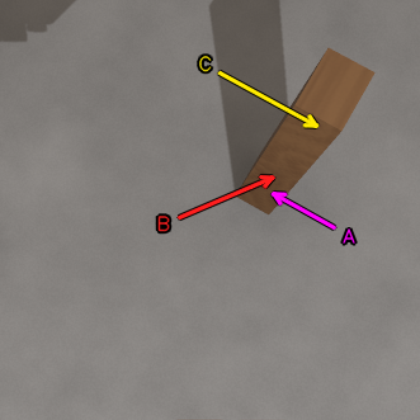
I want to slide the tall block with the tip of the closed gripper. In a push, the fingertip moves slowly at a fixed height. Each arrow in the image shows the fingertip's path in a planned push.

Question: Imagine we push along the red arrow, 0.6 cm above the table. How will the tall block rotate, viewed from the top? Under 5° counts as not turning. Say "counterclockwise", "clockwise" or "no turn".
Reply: no turn
